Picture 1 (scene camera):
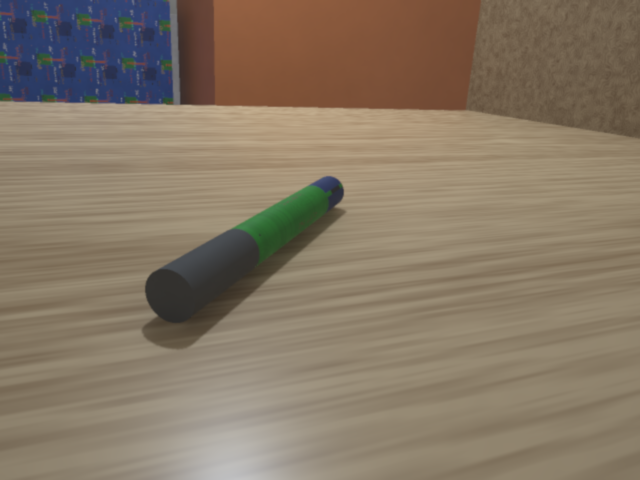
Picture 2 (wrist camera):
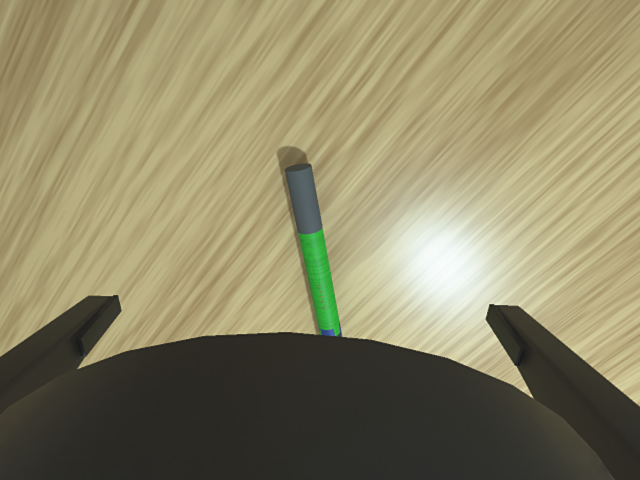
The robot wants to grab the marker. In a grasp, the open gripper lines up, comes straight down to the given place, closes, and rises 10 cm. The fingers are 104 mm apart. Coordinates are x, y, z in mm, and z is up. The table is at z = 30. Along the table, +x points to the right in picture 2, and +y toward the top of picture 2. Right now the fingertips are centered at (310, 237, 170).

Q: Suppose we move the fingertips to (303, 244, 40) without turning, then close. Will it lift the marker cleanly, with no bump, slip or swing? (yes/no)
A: no

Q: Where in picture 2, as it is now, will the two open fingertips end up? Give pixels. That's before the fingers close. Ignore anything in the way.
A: (211, 163) and (389, 168)
